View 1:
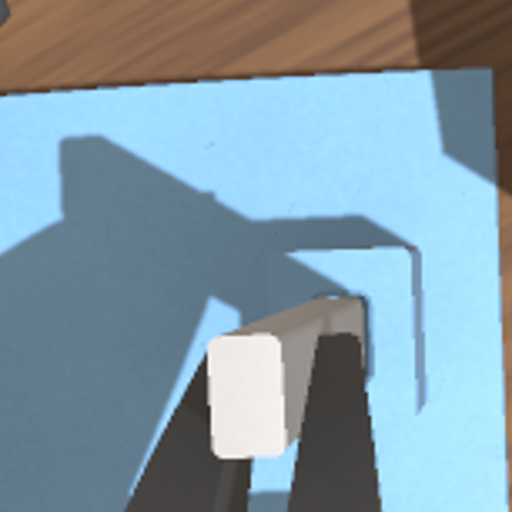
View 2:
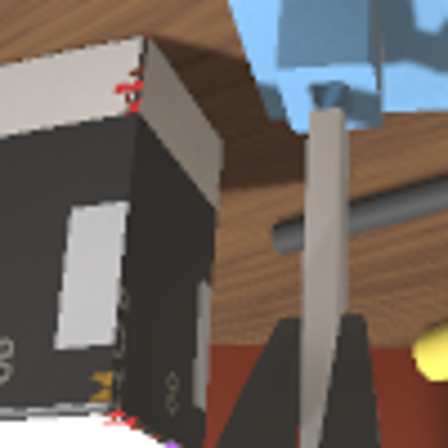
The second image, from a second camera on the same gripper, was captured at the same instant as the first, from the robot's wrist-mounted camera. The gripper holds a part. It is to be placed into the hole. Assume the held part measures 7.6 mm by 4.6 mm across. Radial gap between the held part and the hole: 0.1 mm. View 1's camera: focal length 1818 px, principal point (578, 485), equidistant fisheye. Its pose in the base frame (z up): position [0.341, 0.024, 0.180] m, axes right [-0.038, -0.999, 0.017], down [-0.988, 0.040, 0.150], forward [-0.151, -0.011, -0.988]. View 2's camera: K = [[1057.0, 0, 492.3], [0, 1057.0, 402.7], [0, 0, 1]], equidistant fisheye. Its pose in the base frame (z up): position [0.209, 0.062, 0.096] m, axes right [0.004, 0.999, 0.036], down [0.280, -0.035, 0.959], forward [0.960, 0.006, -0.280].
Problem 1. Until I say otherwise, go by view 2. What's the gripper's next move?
It's lined up and straight, so slide it straight in.
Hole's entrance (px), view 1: (341, 338)
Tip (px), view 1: (337, 340)
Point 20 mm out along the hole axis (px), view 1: (313, 355)
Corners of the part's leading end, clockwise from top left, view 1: (309, 298), (361, 296), (365, 382), (313, 384)
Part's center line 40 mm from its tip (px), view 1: (268, 383)
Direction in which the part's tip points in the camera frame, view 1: [-0.02, -0.15, 0.99]
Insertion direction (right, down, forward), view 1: [-0.02, -0.15, 0.99]
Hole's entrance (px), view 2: (330, 99)
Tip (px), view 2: (329, 123)
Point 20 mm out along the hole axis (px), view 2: (326, 230)
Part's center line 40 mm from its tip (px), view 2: (323, 411)
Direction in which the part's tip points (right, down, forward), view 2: [-0.04, -0.96, 0.28]
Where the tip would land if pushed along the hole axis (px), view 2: (330, 99)
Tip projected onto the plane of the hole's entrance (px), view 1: (342, 337)
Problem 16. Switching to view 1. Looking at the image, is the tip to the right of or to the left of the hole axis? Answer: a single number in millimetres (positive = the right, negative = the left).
0.0
